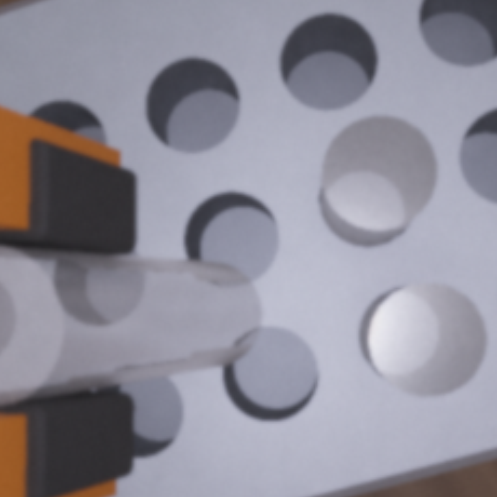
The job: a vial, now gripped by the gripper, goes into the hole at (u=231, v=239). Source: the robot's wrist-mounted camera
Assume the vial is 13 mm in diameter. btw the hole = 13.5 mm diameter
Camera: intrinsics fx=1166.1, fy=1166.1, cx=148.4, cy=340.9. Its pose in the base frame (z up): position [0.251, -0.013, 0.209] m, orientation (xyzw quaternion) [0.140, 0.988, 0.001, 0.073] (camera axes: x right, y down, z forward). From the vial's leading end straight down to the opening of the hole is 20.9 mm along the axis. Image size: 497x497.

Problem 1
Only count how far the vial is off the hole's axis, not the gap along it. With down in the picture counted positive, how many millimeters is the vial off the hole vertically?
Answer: 10.6 mm
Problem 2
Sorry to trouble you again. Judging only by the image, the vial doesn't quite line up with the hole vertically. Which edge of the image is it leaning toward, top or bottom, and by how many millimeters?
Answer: Bottom, 10.6 mm
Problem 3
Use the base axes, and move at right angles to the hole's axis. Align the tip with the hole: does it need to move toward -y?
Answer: Yes
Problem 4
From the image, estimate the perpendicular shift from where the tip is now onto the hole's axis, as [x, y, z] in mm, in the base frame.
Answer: [-3.5, -10.0, 0.0]
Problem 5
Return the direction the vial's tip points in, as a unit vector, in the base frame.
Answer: [-0.25, 0.05, -0.97]
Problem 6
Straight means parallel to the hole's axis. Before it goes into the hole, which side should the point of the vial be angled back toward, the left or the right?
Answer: It should be angled back toward the left.
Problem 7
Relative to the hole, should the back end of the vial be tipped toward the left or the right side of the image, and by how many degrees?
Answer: Toward the right side, 15 degrees
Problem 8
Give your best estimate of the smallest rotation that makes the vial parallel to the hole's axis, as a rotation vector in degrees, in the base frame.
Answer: [-3, -14, 0]
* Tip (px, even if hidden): (214, 314)
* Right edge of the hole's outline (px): (279, 239)
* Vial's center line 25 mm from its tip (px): (133, 318)
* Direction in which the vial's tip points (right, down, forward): [0.39, -0.04, 0.92]
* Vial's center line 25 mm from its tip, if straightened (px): (192, 314)
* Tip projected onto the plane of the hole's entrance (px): (227, 314)
